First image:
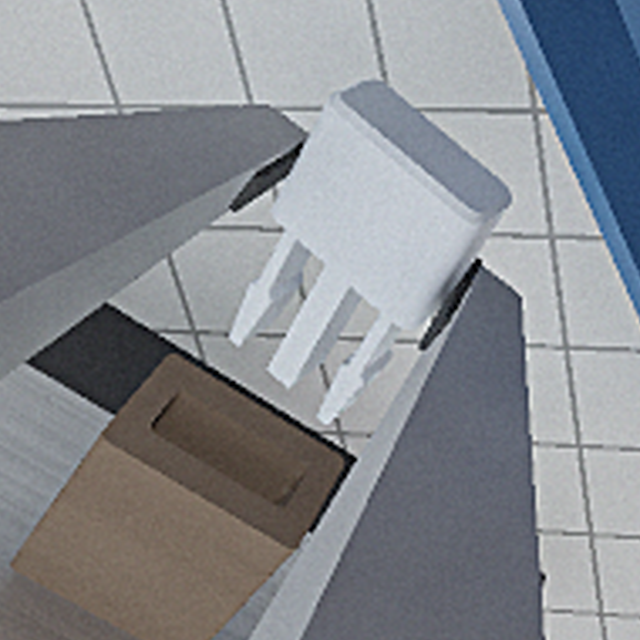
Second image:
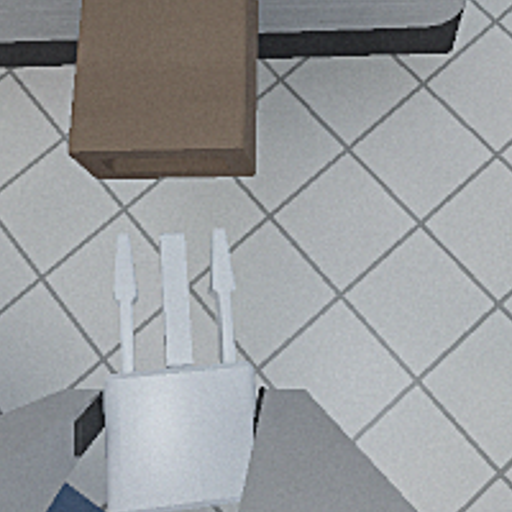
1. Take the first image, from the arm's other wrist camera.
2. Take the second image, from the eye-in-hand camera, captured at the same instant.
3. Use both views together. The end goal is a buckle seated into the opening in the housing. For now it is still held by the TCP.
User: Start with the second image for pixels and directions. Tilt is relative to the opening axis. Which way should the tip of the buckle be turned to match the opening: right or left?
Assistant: Right
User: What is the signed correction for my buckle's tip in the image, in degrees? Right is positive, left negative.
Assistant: 6°
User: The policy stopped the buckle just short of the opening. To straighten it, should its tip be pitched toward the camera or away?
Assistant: Its tip should be pitched toward the camera.
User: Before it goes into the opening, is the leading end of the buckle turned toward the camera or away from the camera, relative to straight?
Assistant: away
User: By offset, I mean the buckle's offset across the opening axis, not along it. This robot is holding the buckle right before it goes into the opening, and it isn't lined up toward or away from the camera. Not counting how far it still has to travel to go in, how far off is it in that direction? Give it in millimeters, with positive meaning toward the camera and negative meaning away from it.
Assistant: -7.4 mm
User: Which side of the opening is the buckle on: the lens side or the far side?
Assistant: the far side
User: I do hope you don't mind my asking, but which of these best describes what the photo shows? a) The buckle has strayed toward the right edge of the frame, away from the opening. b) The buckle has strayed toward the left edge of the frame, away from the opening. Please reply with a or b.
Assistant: a
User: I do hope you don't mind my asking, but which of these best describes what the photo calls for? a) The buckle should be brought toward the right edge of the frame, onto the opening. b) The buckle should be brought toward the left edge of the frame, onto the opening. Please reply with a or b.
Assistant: b
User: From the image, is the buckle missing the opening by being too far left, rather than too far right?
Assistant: No
